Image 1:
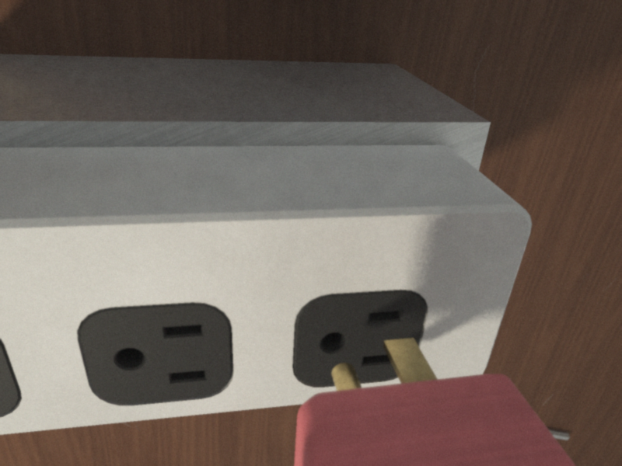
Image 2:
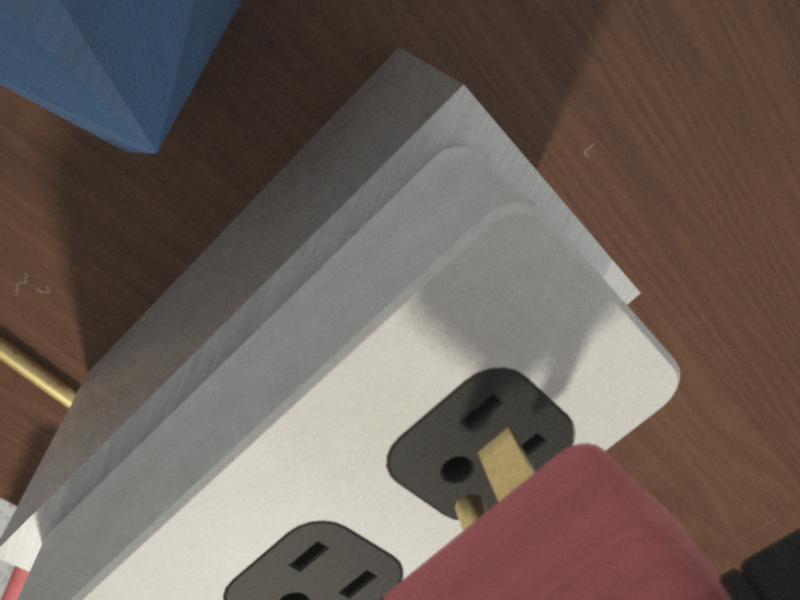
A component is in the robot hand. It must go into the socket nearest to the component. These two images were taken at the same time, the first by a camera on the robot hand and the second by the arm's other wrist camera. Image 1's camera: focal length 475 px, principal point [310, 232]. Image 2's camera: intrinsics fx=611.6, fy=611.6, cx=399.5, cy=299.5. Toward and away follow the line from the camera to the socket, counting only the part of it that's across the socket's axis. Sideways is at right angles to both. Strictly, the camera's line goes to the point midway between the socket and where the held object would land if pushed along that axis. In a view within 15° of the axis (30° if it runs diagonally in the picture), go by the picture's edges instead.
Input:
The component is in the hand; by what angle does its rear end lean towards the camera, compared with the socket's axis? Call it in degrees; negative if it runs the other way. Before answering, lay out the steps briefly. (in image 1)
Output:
If it were straight, the component would be seen about 49° from end-on
It's seen about 48° from end-on
Its rear end leans 49 - 48 = 1° nearer to the camera, so its tip points further from the camera
=> 1

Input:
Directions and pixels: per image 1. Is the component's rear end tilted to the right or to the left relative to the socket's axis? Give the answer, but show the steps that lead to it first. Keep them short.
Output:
Tip at [369, 366]
20 mm back along its center line: [405, 450]
If it were straight, that would be at [402, 453]
The difference has a component of 4.3 px to the right
At about 5.88 px/mm, that's 4.3 / 5.88 = 0.7 mm
Its rear end leans asin(0.7 / 20) = 2° that way, so its tip points to the left
=> right
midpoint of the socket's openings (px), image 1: [359, 341]
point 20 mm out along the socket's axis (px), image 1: [387, 415]
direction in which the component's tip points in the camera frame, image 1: [-0.20, -0.47, 0.86]
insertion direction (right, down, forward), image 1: [-0.17, -0.50, 0.85]
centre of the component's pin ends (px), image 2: [495, 481]
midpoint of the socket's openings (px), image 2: [482, 449]
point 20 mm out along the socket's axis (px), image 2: [520, 541]
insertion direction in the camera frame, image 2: [-0.16, -0.45, 0.88]
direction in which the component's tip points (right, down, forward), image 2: [-0.15, -0.41, 0.90]
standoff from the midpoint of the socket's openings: 7.9 mm
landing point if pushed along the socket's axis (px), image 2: [482, 448]
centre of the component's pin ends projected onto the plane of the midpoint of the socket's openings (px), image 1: [360, 340]
